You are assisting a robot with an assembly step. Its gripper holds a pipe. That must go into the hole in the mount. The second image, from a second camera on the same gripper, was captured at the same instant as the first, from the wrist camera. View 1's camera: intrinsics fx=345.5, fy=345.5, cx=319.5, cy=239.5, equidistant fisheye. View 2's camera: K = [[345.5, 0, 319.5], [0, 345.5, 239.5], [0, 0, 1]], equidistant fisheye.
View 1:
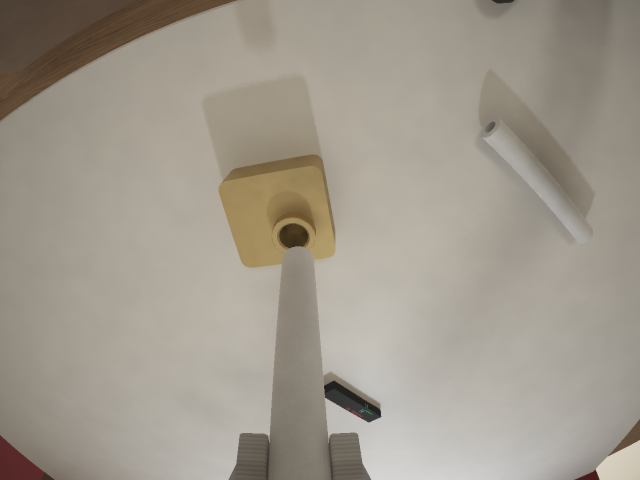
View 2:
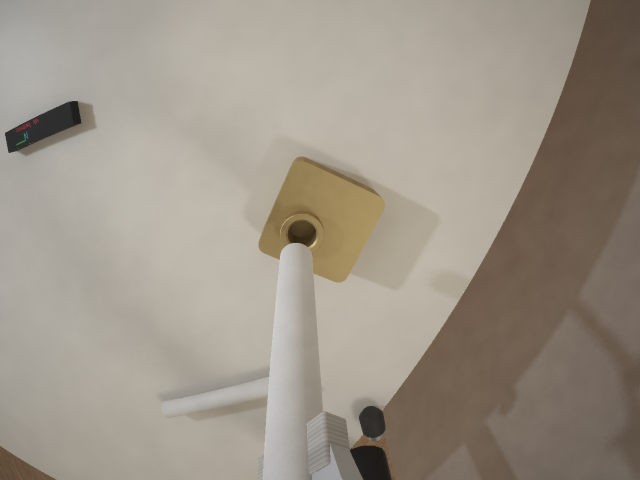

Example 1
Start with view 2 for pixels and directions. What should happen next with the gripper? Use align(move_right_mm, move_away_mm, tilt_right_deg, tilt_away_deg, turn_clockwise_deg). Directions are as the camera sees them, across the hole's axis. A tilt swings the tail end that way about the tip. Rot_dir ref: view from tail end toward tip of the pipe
align(3.2, -4.0, 0, -6, 0)
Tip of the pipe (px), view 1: (298, 260)
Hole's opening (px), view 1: (293, 237)
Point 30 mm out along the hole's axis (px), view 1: (288, 264)
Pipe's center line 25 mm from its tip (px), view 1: (298, 285)
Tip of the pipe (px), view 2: (296, 257)
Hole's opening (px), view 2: (302, 235)
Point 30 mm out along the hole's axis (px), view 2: (302, 254)
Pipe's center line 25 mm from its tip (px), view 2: (295, 281)
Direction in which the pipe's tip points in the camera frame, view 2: [-0.05, -0.44, 0.90]
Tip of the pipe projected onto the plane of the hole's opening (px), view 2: (296, 241)
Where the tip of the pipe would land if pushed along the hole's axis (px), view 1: (301, 238)

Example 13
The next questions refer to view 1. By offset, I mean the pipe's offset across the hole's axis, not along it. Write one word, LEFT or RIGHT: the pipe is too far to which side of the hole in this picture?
RIGHT

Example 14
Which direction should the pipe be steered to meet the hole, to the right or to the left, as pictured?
It should be steered to the left.
